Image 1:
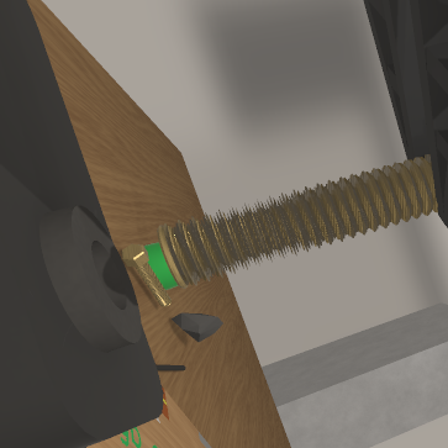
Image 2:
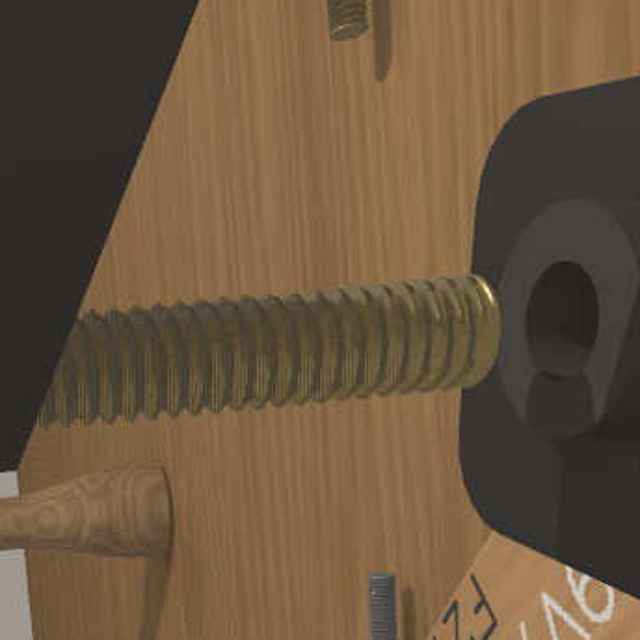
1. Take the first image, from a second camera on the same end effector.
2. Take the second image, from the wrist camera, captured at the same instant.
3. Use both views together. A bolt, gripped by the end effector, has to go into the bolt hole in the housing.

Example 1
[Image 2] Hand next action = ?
It's lined up and straight, so slide it straight in.
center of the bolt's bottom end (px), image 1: (170, 258)
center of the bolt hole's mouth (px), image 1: (109, 275)
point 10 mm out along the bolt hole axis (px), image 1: (201, 249)
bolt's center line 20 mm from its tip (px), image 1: (335, 211)
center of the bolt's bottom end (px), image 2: (472, 330)
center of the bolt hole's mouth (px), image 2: (560, 321)
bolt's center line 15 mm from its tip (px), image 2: (262, 351)
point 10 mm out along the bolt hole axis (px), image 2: (422, 335)
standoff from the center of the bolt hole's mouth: 6.4 mm
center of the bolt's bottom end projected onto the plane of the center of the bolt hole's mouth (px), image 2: (560, 322)
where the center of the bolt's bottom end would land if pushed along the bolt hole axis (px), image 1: (109, 275)
